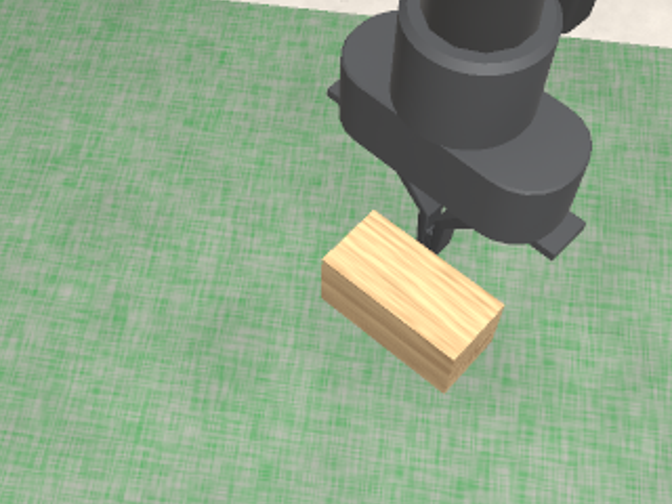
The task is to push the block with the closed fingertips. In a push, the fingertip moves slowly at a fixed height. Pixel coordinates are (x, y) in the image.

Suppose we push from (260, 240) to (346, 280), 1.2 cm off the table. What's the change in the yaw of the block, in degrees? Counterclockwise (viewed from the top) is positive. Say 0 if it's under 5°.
0
